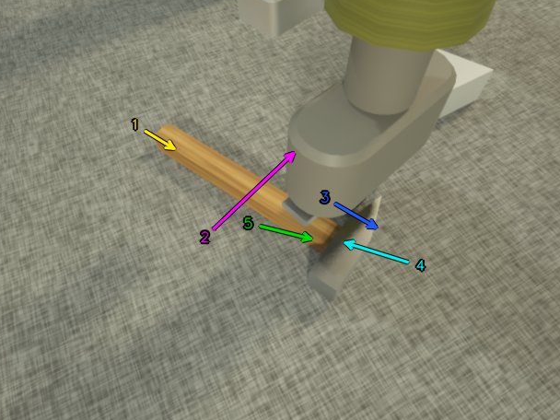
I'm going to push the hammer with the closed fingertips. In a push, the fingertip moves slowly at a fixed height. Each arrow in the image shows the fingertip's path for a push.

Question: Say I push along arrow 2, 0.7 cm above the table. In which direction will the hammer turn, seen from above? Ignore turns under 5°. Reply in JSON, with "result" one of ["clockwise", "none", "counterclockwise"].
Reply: {"result": "clockwise"}
